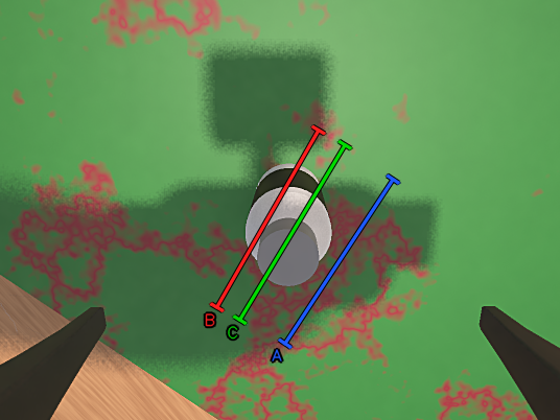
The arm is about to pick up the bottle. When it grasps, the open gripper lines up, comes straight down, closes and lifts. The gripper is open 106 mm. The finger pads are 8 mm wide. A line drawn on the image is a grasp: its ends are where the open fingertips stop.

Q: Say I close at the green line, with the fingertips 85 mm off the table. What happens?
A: It's held firmly, and lifts cleanly.
